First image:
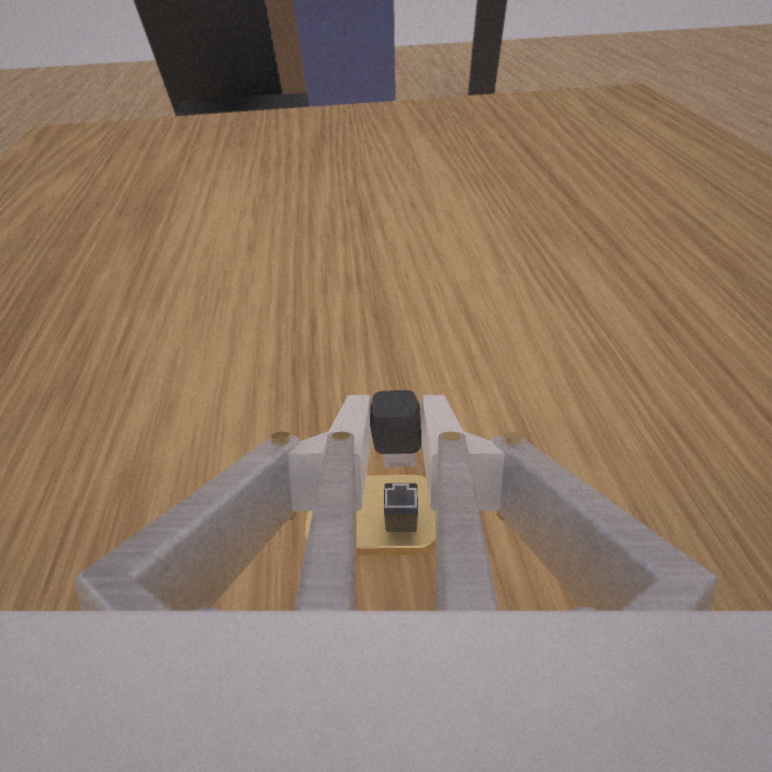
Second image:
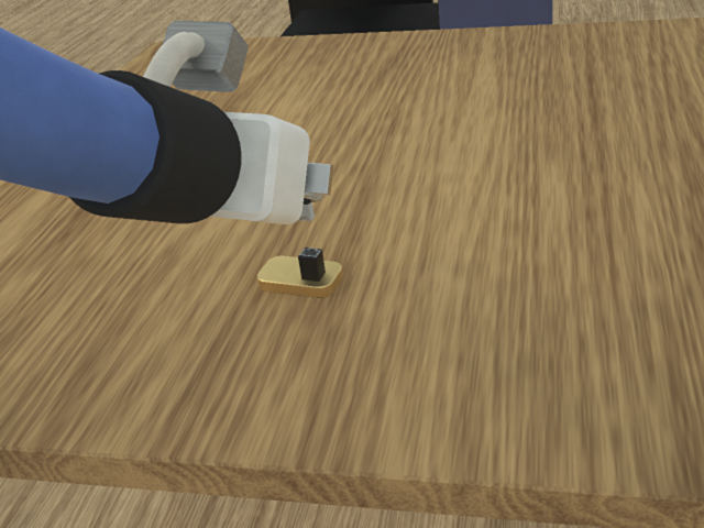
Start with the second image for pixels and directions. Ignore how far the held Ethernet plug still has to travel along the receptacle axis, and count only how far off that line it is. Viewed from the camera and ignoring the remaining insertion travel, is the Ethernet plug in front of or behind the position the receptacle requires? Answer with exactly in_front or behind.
behind
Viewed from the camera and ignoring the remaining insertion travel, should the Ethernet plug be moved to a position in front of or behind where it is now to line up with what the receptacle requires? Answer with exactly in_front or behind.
in_front
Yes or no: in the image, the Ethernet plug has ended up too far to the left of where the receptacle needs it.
No
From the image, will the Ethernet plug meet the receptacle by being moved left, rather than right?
Yes
